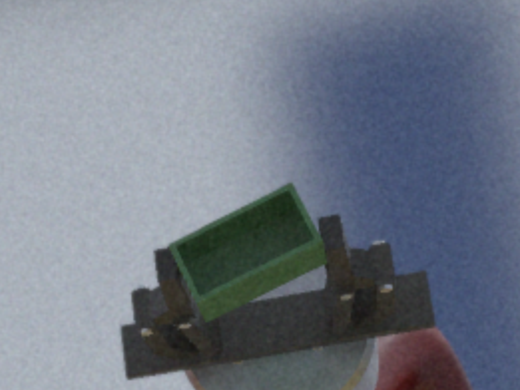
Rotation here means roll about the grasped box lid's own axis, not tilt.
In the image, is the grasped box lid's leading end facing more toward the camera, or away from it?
toward

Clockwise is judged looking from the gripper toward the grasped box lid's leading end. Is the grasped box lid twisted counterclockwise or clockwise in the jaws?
clockwise

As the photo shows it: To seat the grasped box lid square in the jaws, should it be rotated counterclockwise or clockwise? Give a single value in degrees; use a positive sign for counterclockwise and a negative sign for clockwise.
-17.0
